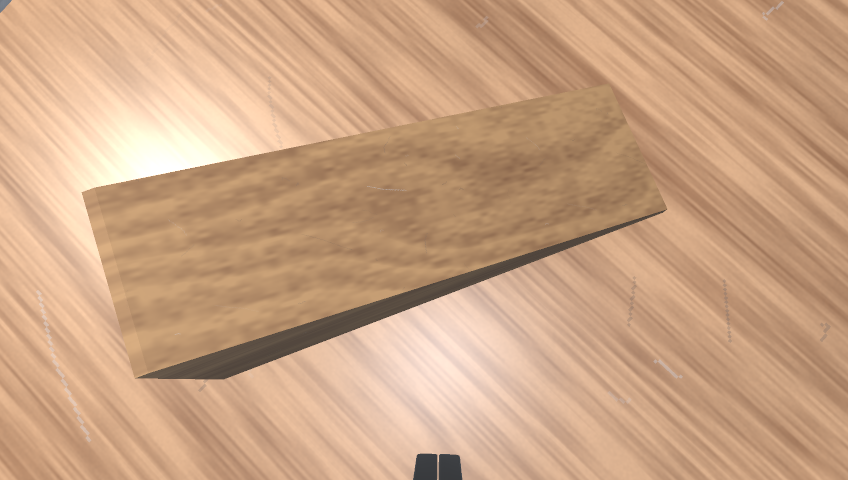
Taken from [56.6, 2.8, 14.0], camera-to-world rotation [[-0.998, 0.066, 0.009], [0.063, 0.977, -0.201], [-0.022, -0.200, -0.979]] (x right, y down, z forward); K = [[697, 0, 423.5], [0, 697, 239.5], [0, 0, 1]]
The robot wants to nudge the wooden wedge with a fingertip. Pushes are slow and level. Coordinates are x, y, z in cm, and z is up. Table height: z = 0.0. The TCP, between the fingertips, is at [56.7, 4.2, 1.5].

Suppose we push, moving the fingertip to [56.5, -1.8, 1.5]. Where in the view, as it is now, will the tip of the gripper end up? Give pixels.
[429, 136]

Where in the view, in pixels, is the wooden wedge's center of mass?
[350, 238]

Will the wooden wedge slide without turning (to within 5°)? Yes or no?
No

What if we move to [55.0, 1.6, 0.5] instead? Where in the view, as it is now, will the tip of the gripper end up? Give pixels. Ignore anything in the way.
[514, 315]
